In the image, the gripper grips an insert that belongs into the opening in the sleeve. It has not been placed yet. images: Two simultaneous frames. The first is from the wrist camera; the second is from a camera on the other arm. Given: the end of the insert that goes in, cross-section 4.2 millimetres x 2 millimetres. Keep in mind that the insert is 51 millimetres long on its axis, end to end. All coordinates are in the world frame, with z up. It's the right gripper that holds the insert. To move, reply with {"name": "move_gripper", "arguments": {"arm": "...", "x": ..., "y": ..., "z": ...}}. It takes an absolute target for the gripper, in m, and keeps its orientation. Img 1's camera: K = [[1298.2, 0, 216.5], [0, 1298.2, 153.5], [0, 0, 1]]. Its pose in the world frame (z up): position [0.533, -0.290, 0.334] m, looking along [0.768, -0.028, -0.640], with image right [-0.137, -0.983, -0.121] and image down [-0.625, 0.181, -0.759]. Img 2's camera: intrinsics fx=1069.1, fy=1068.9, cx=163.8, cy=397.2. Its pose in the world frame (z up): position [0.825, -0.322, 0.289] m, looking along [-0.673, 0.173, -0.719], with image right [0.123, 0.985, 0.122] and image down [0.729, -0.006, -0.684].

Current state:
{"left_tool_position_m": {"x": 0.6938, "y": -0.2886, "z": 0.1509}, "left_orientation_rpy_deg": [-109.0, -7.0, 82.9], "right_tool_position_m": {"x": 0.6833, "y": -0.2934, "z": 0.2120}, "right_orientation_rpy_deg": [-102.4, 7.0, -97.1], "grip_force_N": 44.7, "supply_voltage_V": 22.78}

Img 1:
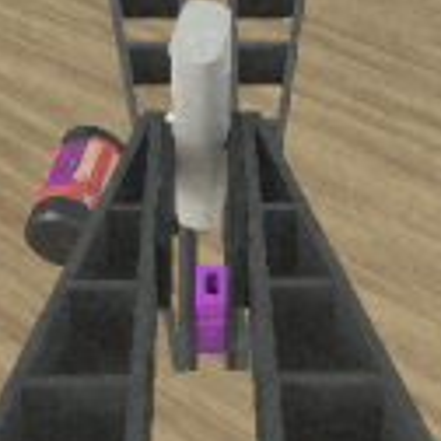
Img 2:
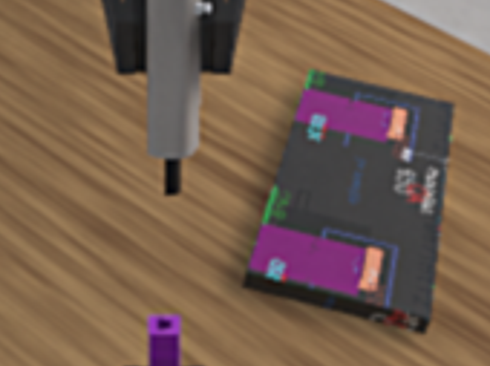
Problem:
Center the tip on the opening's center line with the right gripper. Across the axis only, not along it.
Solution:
{"name": "move_gripper", "arguments": {"arm": "right", "x": 0.6831, "y": -0.2948, "z": 0.2118}}
